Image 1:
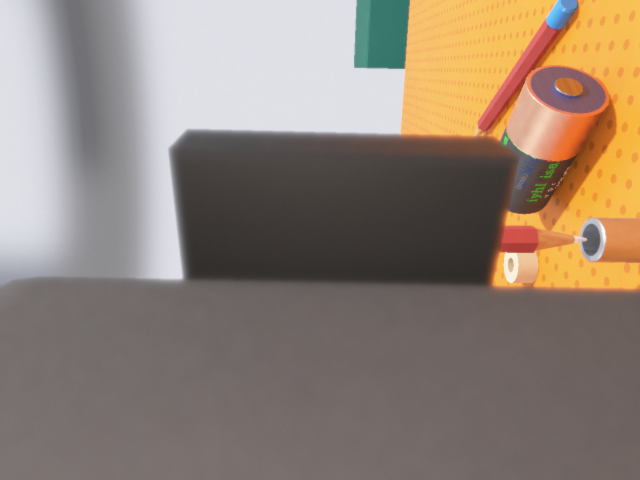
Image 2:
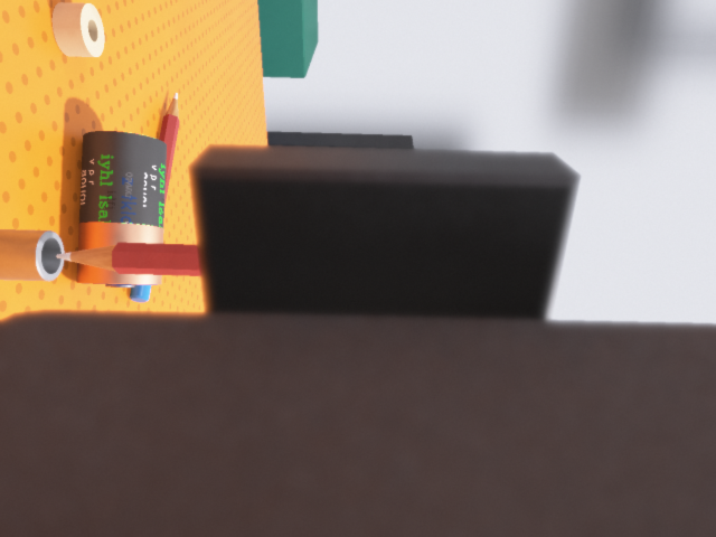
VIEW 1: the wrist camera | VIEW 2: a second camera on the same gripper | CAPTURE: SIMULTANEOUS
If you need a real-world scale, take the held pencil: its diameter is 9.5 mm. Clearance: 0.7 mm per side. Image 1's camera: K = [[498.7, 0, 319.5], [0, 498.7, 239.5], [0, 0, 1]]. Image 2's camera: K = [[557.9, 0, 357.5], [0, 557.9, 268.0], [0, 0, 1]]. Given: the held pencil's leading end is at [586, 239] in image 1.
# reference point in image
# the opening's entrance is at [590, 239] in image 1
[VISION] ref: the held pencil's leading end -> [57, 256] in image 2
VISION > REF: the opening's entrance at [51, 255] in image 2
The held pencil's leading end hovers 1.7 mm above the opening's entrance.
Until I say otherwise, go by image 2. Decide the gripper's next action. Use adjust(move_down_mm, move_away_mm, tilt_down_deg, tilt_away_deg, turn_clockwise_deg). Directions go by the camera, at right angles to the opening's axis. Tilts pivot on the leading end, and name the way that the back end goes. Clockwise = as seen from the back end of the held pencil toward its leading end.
adjust(0.0, 0.0, 0, 1, 0)
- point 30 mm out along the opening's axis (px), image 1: [502, 238]
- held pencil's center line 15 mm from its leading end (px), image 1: [542, 239]
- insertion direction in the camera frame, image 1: [1.00, 0.01, 0.02]
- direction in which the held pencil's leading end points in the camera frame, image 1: [1.00, 0.01, 0.03]
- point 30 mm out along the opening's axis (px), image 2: [151, 258]
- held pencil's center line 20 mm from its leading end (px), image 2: [123, 258]
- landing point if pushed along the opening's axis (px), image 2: [51, 256]
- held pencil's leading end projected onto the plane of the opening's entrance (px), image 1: [590, 239]
